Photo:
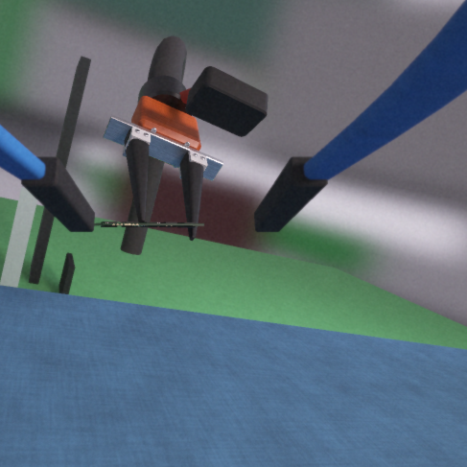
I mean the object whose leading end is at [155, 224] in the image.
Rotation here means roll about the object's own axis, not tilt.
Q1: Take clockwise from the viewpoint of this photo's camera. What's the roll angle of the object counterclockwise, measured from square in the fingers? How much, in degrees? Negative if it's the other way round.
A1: 17.8
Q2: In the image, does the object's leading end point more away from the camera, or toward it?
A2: Toward
